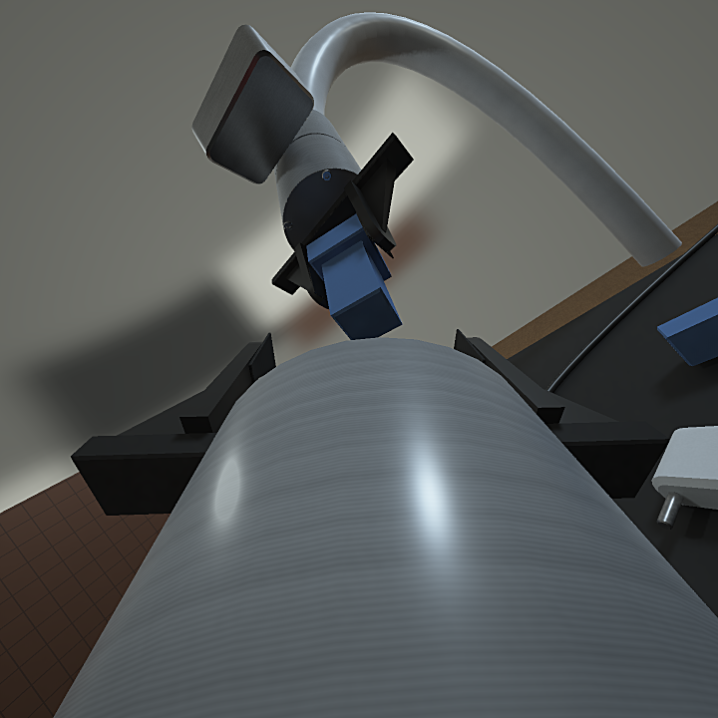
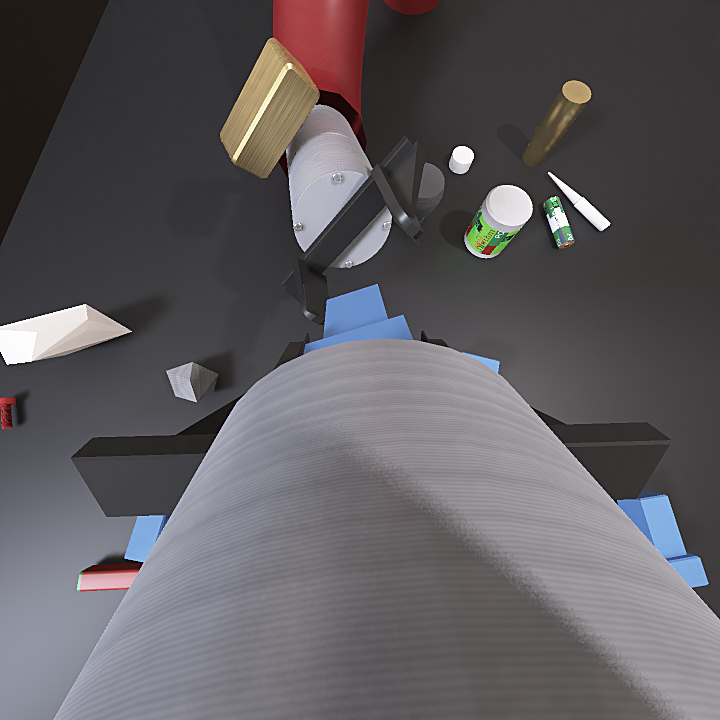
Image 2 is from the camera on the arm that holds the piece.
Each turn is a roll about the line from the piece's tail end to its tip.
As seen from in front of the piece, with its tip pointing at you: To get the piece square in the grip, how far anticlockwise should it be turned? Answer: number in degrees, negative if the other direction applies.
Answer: 17.0
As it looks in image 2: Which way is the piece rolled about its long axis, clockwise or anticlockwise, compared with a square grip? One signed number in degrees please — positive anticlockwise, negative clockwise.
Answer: 17.0
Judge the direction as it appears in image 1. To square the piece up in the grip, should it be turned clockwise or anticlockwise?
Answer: Anticlockwise
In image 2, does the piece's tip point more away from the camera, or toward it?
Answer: Away
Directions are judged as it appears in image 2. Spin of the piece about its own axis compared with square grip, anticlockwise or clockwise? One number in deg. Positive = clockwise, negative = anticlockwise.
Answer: -17.0
